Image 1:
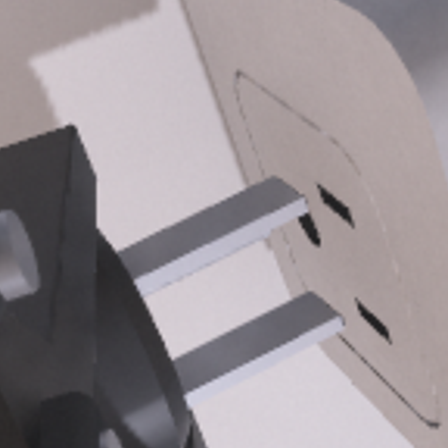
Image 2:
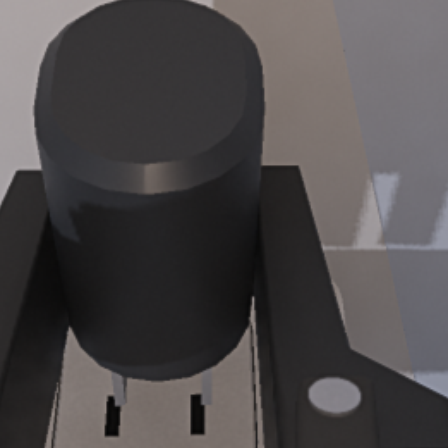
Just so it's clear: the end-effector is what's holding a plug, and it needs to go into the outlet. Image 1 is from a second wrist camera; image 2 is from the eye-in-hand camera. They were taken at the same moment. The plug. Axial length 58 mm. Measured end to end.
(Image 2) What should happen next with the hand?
Swing the plug's back end 3 deg further from the camera, pivoting on its tip. Shift the plug 2 mm to the left and 3 mm nearer to the camera. Then guide it straight in.

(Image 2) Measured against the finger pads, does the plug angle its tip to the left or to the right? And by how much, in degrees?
Left, 1 deg
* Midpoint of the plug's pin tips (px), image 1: [288, 232]
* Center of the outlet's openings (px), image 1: [331, 243]
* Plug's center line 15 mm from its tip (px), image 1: [148, 301]
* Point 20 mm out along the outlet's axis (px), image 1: [140, 338]
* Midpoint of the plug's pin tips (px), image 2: [164, 357]
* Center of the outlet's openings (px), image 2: [156, 385]
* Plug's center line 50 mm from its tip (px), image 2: [152, 126]
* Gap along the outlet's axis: 3 mm
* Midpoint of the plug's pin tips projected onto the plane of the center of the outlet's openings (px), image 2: [165, 367]
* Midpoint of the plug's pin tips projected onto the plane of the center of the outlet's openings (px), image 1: [313, 219]
